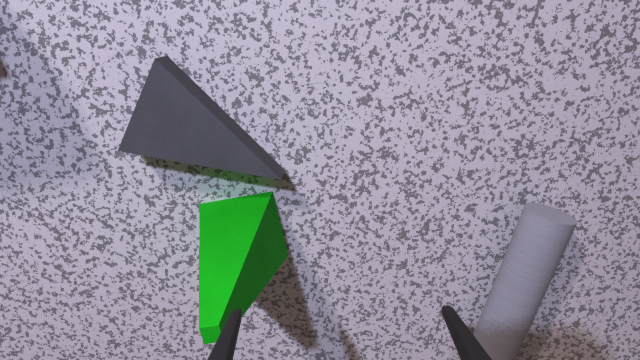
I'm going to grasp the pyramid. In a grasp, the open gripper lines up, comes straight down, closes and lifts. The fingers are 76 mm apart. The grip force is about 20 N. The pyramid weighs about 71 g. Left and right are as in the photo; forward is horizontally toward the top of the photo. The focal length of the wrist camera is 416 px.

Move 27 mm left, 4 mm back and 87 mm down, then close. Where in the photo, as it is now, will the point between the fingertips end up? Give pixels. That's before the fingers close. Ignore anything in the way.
(285, 219)

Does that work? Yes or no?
No

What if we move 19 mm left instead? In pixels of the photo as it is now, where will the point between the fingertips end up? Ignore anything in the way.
(291, 311)

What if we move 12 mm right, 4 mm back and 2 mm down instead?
(373, 315)
